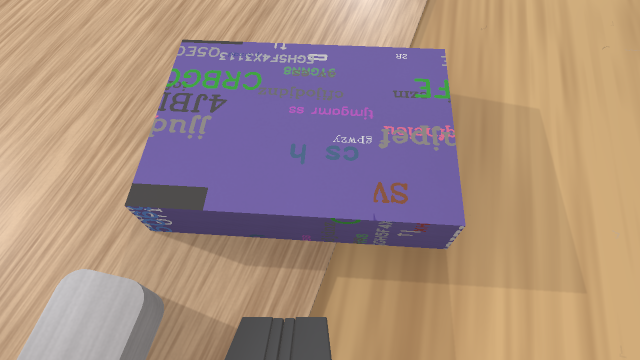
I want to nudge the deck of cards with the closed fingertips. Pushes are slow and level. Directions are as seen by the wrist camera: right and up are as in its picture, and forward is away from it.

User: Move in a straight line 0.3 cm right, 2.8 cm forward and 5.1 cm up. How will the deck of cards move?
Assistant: It slides along with almost no turn.
